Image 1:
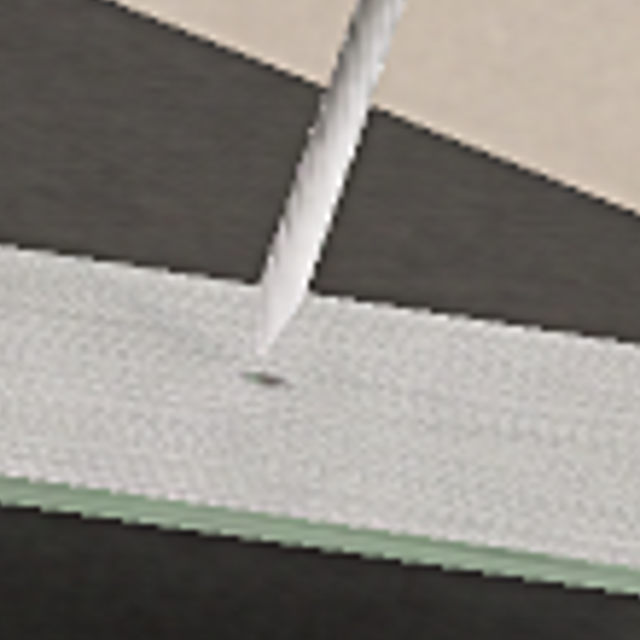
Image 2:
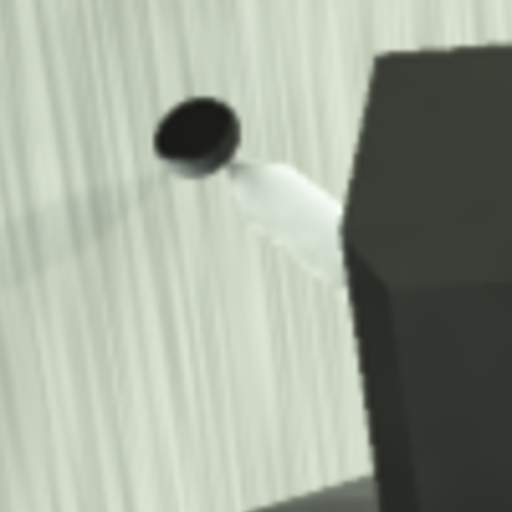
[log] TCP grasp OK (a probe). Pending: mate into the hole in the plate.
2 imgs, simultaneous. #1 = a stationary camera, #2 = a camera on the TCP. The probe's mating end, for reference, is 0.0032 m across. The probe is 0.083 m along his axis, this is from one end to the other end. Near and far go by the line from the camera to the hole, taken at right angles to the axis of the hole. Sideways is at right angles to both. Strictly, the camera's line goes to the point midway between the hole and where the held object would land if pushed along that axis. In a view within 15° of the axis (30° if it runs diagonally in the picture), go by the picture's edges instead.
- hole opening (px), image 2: [197, 138]
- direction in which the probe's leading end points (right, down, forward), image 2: [-0.52, -0.37, 0.77]

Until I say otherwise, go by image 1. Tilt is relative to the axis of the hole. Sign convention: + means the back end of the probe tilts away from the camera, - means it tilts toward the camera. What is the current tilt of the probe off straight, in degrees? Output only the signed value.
-5

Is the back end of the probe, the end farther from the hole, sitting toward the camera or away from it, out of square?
Toward the camera
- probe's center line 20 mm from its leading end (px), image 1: [350, 91]
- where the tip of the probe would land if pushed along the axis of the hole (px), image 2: [218, 147]

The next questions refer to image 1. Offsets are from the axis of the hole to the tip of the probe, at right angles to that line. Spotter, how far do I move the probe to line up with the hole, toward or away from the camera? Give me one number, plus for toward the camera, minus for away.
-1.0 mm

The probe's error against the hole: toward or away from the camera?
Toward
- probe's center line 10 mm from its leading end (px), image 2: [318, 233]
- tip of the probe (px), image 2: [230, 165]
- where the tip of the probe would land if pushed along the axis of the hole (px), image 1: [254, 381]
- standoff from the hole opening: 1.9 mm
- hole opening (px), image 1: [262, 379]
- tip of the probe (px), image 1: [259, 354]
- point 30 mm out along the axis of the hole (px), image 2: [416, 452]

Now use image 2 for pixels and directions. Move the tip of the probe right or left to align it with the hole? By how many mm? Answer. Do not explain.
left, 0.5 mm

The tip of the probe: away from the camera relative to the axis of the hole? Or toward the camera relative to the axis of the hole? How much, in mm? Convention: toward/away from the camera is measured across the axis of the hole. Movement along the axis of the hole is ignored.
away, 1.0 mm

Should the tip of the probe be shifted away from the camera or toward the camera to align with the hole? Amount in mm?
toward, 1.0 mm

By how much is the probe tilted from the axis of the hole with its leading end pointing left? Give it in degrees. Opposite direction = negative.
8

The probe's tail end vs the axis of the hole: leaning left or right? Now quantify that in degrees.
right, 8°
